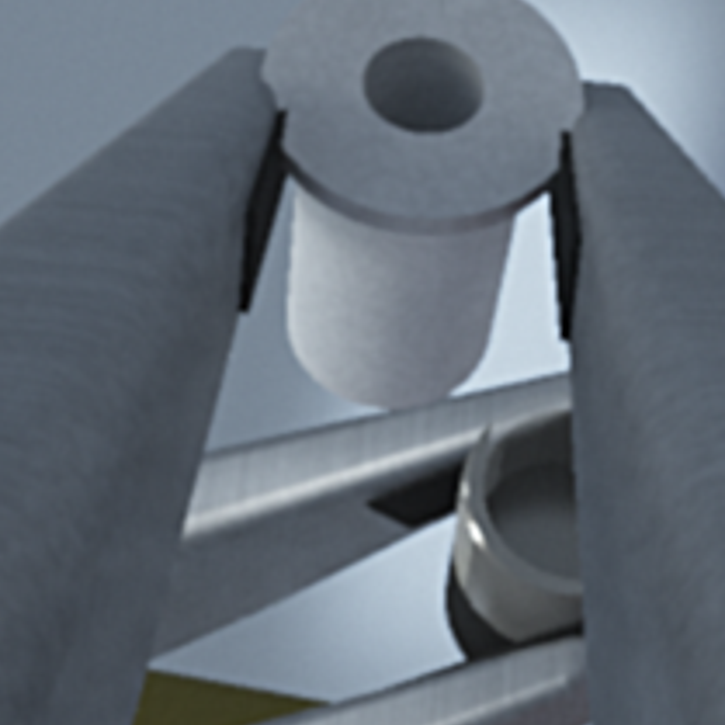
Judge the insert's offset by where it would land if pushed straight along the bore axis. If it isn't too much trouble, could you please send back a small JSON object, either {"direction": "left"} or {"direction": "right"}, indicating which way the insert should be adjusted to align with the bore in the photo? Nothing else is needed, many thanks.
{"direction": "right"}

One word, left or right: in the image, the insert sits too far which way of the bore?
left

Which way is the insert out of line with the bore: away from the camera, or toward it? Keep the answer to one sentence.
It is out of line toward the camera.

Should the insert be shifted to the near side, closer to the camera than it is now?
No
